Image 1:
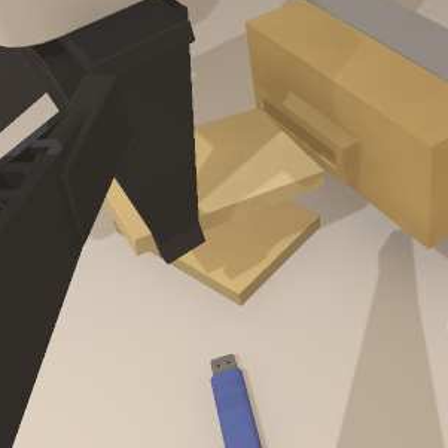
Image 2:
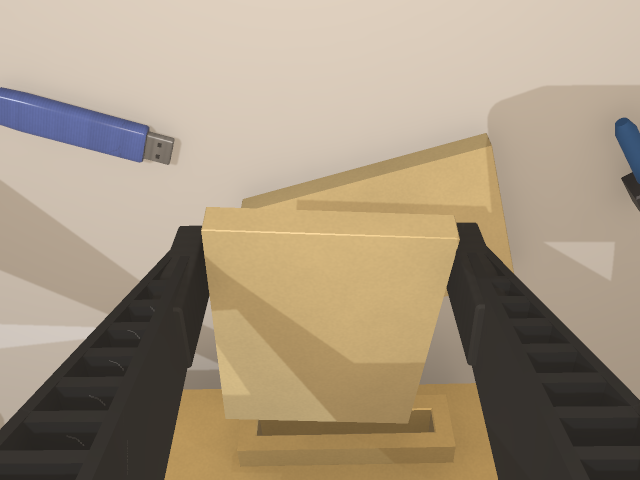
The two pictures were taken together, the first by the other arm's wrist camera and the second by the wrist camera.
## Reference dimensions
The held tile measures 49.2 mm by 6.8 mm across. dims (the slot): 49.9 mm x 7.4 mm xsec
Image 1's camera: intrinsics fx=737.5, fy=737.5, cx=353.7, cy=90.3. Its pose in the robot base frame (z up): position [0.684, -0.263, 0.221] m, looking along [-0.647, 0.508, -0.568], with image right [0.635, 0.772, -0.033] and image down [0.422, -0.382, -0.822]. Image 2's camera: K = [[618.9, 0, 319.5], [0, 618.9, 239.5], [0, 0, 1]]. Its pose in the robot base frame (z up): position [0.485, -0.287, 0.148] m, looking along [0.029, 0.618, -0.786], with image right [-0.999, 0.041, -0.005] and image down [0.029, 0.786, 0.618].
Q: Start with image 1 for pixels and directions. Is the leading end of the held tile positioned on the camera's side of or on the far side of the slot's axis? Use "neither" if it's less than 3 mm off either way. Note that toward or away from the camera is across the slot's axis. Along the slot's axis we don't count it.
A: Camera's side
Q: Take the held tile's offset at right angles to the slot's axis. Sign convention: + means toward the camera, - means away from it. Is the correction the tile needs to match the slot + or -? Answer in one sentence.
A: The correction is -.
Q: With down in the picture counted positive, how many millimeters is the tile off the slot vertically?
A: 3.4 mm
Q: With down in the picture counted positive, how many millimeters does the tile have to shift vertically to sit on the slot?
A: -3.4 mm
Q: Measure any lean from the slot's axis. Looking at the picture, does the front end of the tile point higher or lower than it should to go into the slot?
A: lower
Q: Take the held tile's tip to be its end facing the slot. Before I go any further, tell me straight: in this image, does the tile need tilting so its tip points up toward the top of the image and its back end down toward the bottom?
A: Yes
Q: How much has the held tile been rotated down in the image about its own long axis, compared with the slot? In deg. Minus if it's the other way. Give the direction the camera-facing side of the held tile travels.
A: 0
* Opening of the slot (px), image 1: (296, 130)
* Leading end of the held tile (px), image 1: (289, 144)
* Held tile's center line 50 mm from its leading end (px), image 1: (166, 185)
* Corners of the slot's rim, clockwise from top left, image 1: (261, 96), (334, 153), (335, 168), (263, 111)
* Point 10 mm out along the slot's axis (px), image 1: (276, 141)
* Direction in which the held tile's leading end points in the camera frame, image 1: [0.82, -0.25, 0.51]
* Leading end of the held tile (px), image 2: (317, 410)
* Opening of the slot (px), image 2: (344, 421)
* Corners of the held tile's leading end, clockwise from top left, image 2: (228, 396), (405, 401), (407, 423), (225, 419)
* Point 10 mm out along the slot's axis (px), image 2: (344, 399)
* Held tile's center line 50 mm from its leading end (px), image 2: (326, 290)
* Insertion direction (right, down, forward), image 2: [0.04, 0.79, 0.62]
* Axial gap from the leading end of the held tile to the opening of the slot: 0.0086 m
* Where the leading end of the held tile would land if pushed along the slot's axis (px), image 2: (318, 429)
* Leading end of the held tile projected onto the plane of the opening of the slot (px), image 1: (307, 135)
